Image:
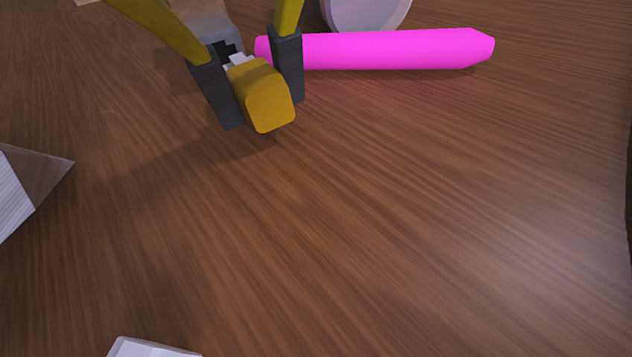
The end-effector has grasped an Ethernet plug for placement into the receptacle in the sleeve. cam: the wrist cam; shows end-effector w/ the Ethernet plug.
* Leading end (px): (240, 68)
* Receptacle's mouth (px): (223, 56)
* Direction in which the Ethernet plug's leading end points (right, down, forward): [-0.44, -0.61, 0.65]
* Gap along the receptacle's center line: 14.6 mm
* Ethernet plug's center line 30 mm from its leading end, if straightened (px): (266, 107)
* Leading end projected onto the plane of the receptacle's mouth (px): (231, 55)
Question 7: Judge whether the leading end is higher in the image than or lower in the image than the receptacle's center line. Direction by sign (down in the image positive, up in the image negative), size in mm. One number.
0.0
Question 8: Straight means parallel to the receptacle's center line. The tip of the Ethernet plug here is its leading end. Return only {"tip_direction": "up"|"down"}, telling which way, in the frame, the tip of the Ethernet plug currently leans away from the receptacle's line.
{"tip_direction": "down"}
